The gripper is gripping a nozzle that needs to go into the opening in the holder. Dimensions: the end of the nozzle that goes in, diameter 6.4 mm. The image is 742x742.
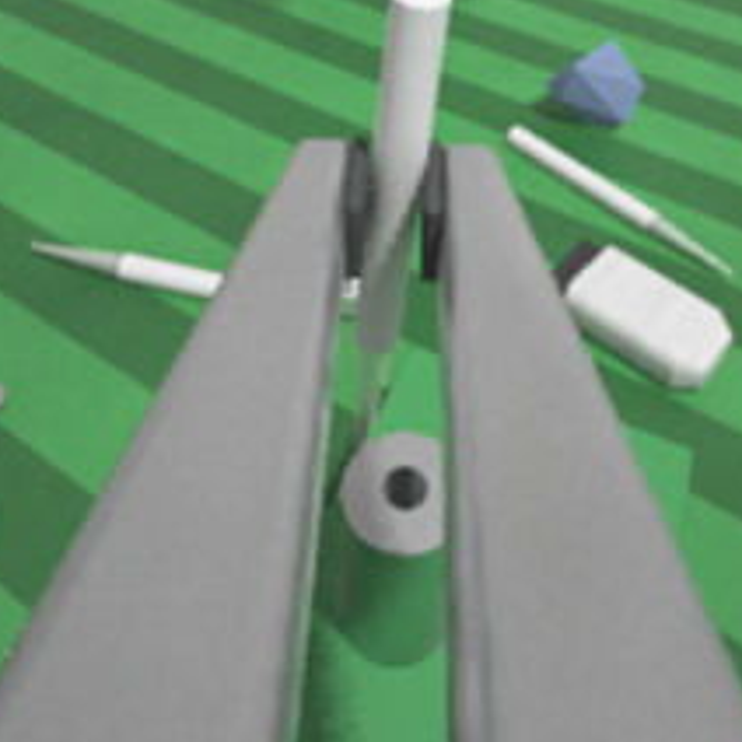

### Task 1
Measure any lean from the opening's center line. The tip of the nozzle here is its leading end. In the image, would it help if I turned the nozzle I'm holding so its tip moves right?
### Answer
Yes
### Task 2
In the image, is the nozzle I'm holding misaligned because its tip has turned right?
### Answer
No
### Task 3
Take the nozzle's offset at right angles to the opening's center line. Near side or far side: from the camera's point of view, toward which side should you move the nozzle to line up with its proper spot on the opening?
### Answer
Near side
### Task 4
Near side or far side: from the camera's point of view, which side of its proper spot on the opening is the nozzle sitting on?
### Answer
Far side
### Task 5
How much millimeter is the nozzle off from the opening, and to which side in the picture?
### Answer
8 mm to the left
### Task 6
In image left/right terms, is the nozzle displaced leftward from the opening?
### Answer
Yes
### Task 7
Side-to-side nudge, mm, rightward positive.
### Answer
8 mm
